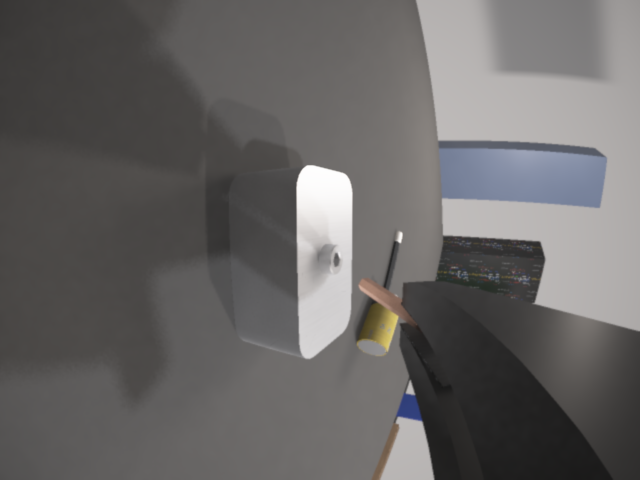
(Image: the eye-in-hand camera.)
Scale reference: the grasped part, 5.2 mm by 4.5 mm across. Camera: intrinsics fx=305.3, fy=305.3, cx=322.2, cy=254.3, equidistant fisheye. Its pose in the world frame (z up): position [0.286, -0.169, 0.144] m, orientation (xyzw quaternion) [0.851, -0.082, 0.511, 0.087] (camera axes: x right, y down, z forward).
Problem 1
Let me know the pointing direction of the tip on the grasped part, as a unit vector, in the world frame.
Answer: [0.54, 0.15, -0.83]
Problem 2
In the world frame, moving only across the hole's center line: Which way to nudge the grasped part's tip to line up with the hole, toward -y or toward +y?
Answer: +y
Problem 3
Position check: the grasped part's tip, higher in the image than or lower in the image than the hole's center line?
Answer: lower
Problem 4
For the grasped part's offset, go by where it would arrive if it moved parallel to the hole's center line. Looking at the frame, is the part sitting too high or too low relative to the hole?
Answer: Too low
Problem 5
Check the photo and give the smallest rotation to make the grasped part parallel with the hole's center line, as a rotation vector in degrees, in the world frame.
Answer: [-9, 33, 0]
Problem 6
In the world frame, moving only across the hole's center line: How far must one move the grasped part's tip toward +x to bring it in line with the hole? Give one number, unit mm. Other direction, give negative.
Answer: -0.7
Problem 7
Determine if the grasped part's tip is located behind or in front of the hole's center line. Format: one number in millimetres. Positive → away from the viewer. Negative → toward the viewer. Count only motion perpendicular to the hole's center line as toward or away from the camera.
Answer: 3.3
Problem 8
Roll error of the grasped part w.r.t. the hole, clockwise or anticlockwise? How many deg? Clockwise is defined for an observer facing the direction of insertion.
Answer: Unclear from this view: somewhere between 9° clockwise and 25° anticlockwise. A closer look or another angle would help.
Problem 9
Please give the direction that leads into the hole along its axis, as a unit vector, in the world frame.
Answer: [0.00, 0.00, -1.00]
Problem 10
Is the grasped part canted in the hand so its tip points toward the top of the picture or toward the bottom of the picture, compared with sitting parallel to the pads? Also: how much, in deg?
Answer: 10° up
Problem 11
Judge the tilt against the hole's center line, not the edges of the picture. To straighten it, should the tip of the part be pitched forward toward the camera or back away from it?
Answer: The tip should be pitched forward toward the camera.
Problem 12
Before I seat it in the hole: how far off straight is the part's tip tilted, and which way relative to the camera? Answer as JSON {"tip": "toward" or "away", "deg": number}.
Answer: {"tip": "away", "deg": 29}
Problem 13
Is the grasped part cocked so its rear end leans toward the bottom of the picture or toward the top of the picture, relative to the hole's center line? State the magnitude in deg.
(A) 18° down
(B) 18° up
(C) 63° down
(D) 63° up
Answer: A
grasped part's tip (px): (363, 283)
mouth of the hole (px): (337, 259)
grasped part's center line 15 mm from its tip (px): (390, 301)
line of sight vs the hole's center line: 65°
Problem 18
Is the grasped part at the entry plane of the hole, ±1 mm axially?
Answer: no
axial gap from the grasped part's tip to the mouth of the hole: 10.1 mm
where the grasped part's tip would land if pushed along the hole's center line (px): (338, 280)
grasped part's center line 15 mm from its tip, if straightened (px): (403, 287)
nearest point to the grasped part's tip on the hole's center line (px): (362, 261)
